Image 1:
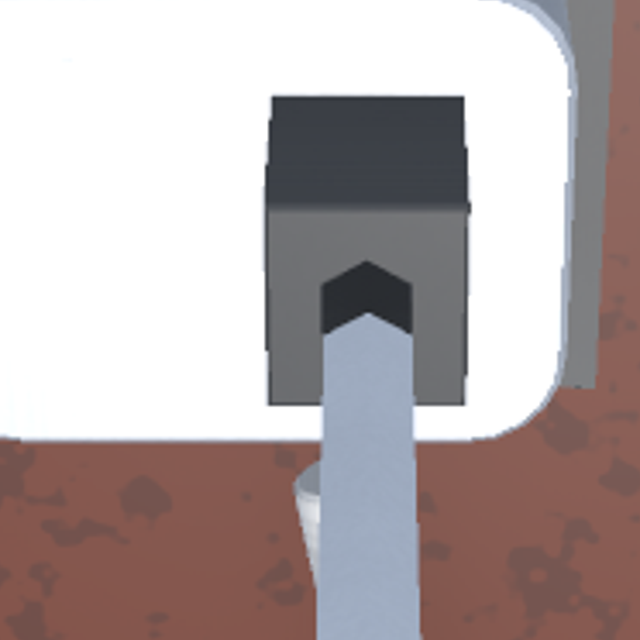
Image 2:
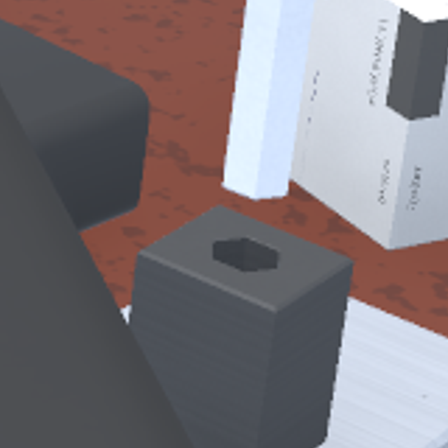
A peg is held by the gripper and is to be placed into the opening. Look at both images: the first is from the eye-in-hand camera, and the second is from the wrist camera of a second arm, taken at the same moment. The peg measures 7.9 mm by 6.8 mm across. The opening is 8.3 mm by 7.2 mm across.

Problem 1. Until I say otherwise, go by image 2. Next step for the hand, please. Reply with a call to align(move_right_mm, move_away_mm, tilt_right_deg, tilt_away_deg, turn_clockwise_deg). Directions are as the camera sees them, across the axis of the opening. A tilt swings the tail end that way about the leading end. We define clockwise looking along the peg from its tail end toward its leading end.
align(0.1, 0.1, 0, 0, 0)
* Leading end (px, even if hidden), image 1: (368, 356)
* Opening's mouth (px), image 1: (366, 309)
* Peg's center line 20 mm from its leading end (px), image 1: (368, 479)
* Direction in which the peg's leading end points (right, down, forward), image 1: [0.00, -0.59, 0.81]
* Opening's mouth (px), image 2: (246, 253)
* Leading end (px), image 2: (254, 185)
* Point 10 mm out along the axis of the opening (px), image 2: (257, 172)
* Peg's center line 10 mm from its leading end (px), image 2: (266, 103)
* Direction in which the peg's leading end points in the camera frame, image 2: [-0.04, 0.93, 0.37]
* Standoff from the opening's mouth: 8.4 mm
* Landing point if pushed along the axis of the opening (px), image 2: (245, 254)
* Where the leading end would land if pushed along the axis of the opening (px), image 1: (368, 309)

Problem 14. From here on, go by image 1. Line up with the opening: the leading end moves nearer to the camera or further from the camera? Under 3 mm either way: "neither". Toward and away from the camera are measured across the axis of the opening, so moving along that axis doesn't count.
neither

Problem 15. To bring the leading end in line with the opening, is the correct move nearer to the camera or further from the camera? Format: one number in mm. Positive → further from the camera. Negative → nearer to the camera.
0.0
